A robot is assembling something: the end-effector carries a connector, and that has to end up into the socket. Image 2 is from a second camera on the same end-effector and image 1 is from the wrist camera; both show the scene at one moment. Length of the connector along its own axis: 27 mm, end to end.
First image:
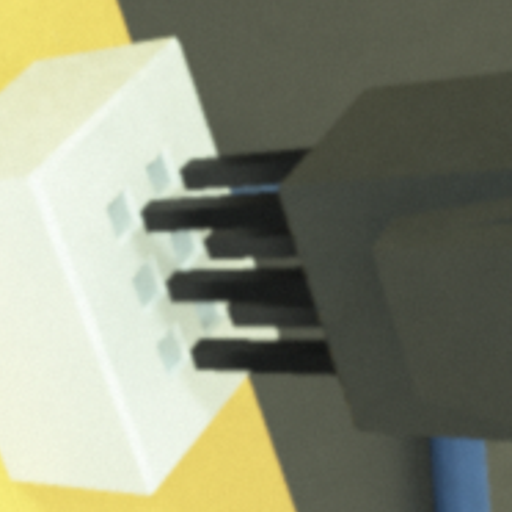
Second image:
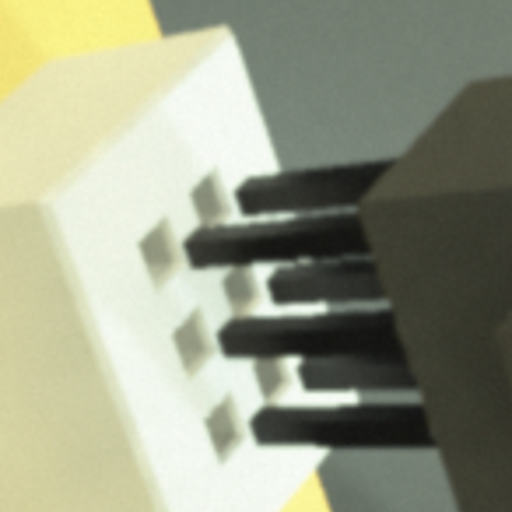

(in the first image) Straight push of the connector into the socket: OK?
Yes. It's lined up and straight, so slide it straight in.
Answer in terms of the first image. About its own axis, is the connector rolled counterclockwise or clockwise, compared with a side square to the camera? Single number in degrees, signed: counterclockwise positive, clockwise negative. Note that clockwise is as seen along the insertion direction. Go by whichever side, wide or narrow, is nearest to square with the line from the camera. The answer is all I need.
31
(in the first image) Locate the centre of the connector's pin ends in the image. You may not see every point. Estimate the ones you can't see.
[192, 265]
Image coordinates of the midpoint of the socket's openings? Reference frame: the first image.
[168, 264]
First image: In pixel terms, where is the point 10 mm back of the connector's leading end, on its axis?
[369, 259]
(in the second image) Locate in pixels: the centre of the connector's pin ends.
[251, 312]
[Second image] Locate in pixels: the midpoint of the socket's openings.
[218, 315]
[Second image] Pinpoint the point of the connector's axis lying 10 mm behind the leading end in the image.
[476, 299]
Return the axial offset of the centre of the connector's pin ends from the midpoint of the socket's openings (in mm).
1.6 mm
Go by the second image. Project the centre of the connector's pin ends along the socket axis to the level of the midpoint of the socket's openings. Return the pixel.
[219, 313]
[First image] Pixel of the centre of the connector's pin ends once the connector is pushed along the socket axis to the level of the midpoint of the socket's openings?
[167, 265]
